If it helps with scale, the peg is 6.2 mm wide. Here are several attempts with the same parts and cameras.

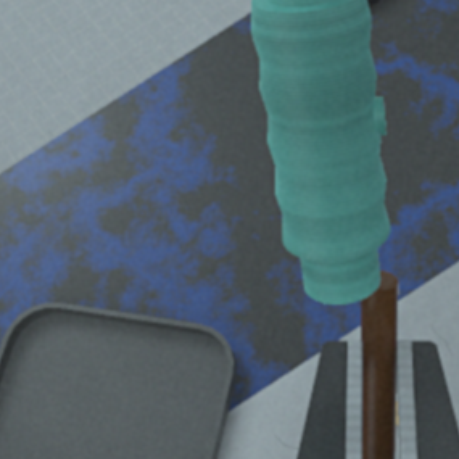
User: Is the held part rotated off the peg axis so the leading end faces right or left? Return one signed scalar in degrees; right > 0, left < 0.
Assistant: 5
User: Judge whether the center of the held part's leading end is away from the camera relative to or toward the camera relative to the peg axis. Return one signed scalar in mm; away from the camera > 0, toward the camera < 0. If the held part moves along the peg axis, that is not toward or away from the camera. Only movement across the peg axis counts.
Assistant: -4.7
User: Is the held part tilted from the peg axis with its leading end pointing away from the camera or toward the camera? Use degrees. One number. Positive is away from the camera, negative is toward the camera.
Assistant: 4
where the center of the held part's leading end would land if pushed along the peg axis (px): (342, 292)
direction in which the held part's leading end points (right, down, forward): [0.09, 0.88, 0.46]

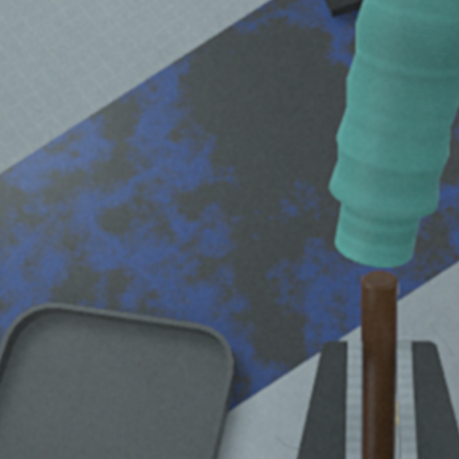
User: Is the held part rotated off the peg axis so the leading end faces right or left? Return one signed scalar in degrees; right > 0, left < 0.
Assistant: -9
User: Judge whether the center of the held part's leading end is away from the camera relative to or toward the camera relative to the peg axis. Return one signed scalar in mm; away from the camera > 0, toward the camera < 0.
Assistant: -5.6
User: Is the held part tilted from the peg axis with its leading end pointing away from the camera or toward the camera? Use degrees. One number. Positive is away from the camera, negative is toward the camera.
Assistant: -1
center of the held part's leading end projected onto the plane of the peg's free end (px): (373, 295)
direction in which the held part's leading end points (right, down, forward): [-0.17, 0.91, 0.38]

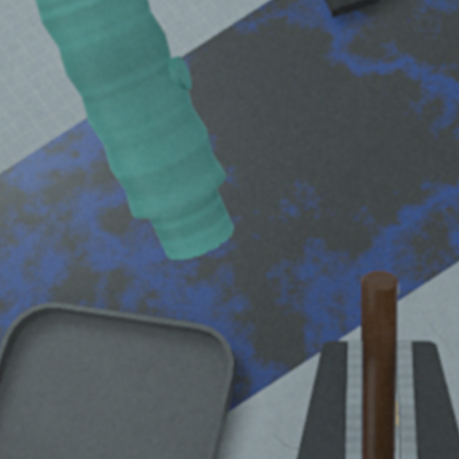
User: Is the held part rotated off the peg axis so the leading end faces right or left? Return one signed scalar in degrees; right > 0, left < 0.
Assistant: 19
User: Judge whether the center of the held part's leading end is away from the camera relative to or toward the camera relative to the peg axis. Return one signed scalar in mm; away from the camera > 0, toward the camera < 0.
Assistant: 11.0
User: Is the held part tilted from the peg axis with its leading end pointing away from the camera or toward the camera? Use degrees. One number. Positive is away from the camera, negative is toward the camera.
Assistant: -5
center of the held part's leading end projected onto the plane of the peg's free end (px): (202, 254)
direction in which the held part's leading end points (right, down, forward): [0.33, 0.88, 0.34]

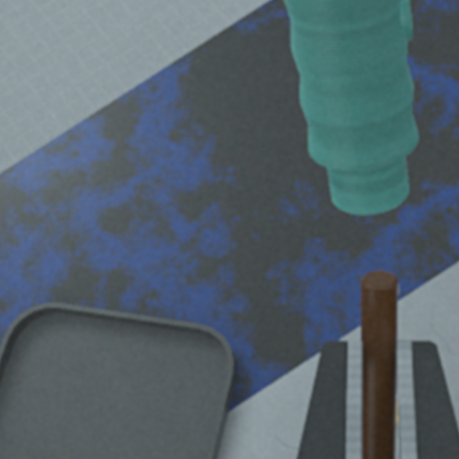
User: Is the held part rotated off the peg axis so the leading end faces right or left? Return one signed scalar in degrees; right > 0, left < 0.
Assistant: 7
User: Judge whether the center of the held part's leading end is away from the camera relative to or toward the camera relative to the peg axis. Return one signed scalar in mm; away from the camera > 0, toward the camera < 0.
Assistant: -1.7
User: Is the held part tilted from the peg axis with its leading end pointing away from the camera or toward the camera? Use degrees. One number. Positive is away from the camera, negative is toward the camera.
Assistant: 8
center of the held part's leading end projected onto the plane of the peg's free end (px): (370, 283)
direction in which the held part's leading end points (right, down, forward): [0.11, 0.84, 0.53]

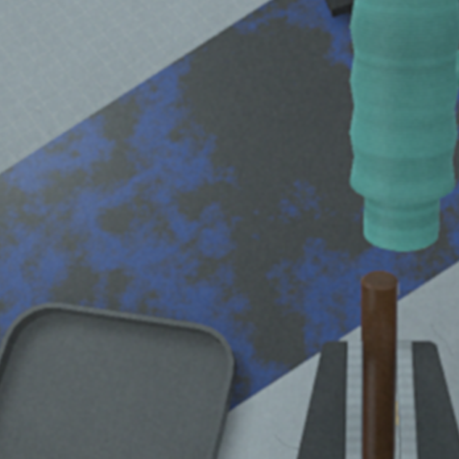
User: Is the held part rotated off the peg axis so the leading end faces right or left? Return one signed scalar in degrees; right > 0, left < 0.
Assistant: 0
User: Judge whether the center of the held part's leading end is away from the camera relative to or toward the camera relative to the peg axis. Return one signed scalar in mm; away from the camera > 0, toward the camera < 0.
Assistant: 3.2
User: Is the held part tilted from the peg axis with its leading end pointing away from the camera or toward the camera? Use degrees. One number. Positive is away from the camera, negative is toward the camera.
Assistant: -1
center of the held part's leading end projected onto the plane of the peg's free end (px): (400, 269)
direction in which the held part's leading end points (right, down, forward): [-0.01, 0.92, 0.39]

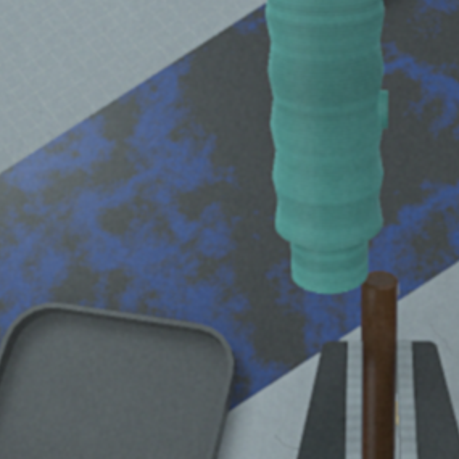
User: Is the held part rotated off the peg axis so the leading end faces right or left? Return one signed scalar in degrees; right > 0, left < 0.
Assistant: 0
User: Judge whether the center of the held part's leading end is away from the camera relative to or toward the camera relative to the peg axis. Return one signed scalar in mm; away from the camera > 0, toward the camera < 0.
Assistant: -2.6
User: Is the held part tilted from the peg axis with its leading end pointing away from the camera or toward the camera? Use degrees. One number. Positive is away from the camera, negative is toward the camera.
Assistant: 2
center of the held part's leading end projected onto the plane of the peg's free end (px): (330, 286)
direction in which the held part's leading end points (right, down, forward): [0.00, 0.90, 0.44]

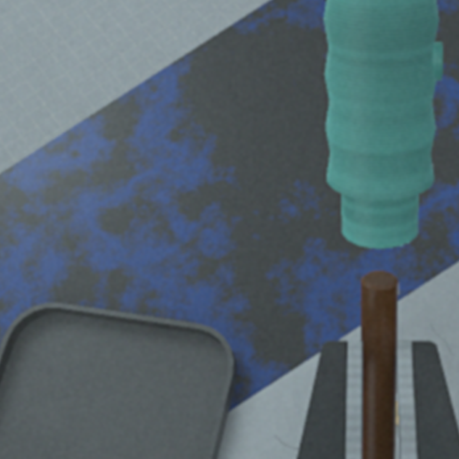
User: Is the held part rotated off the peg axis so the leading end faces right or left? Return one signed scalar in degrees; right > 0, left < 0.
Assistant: 0
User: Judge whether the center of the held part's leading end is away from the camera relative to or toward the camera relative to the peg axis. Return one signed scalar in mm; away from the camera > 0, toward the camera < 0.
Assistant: 0.0
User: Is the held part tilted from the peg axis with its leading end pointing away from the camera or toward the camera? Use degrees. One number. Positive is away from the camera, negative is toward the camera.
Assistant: 0
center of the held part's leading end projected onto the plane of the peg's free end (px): (379, 278)
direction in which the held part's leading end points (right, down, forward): [0.00, 0.92, 0.40]

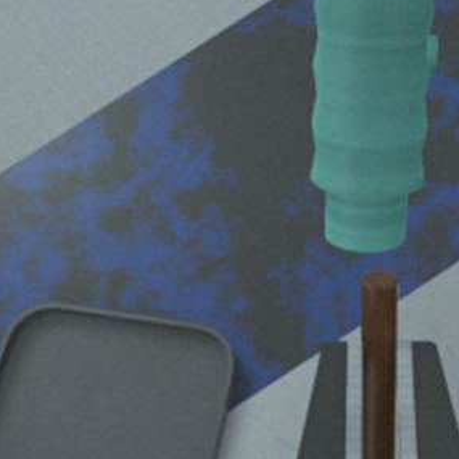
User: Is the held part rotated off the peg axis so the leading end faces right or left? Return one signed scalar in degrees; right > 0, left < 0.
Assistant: -2
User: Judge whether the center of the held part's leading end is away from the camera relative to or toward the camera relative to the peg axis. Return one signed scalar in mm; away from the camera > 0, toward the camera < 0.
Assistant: -8.1
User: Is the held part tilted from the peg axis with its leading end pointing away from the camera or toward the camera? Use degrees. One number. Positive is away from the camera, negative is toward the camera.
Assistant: -4
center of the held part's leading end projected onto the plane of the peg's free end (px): (365, 303)
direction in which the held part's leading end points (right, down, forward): [-0.04, 0.94, 0.34]
